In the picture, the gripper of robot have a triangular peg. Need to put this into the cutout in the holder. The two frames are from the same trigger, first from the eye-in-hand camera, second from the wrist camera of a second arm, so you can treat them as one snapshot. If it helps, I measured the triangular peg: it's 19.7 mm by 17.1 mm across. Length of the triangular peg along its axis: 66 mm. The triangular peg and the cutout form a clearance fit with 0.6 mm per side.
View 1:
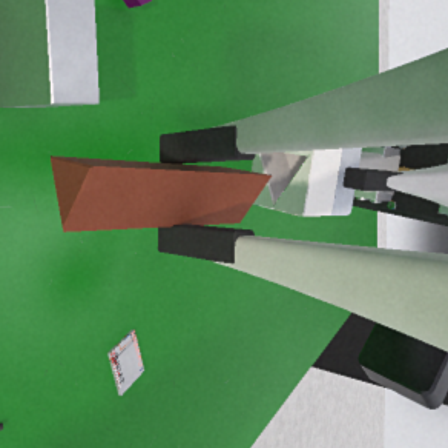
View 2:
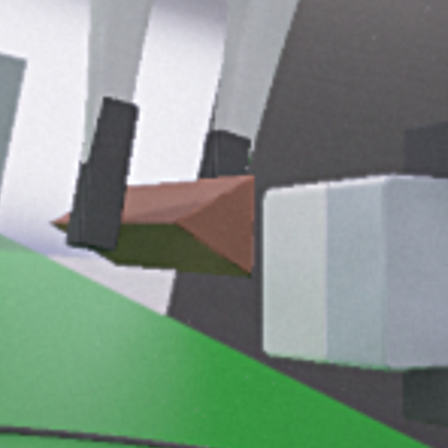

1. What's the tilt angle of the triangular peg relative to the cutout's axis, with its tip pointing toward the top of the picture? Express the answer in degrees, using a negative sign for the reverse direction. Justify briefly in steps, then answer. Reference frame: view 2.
Tip at x=228, y=225
30 mm back along its center line: x=159, y=225
If it were straight, that would be at x=158, y=230
The difference has a component of 5.2 px toward the top of the picture
At about 4.73 px/mm, that's 5.2 / 4.73 = 1.1 mm
Its tail end leans asin(1.1 / 30) = 2° that way, so its tip points toward the bottom of the picture
Answer: -2

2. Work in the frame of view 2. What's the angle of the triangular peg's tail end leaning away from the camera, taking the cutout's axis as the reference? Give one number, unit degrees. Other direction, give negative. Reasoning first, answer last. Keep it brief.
Tip at x=228, y=225
30 mm back along its center line: x=159, y=225
If it were straight, that would be at x=158, y=230
The difference has a component of 0.4 px further from the camera
At about 4.4 px/mm, that's 0.4 / 4.4 = 0.1 mm
Its tail end leans asin(0.1 / 30) = 0° that way
Answer: 0

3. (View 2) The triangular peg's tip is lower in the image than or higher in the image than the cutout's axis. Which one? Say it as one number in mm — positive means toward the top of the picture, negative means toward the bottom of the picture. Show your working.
Tip at x=228, y=225, cutout at x=339, y=272
Gap along the axis ≈ 27.5 mm
Pushed straight in, it lands at x=309, y=219
Its miss has a component of 54.1 px toward the top of the picture
Scale that way ≈ 5.99 px/mm
Offset = 54.1 / 5.99 = 9.0 mm
Answer: 9.0

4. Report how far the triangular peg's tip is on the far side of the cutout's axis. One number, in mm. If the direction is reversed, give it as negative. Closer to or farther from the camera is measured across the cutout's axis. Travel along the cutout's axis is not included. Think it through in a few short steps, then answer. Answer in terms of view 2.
View 2: tip at x=228, y=225, cutout at x=339, y=272
View 1: tip at x=245, y=188, cutout at x=279, y=169
Let g be the gap along the axis, d the offset away from view 2's camera, and s the offset downward in view 2
s ≈ -9.0 mm
In view 2 it looks 20.9 mm out along the axis: 0.58 g - 0.81 d - 0.04 s = 20.9
In view 1 it looks 6.8 mm across the axis (down is positive): -0.99 d - 0.13 s = 6.8
Solving: g = 27.5 mm, d = -5.7 mm
Answer: -5.7

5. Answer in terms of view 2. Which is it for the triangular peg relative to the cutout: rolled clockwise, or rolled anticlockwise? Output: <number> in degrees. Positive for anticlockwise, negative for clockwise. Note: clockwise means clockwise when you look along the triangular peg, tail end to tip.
0
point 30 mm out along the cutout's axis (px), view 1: x=223, y=165
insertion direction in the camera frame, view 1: [0.79, 0.03, 0.62]
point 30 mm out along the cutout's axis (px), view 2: x=249, y=272
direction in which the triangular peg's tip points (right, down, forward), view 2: [0.62, 0.02, -0.79]
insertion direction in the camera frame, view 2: [0.62, -0.02, -0.79]
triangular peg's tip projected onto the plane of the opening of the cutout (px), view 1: x=296, y=189
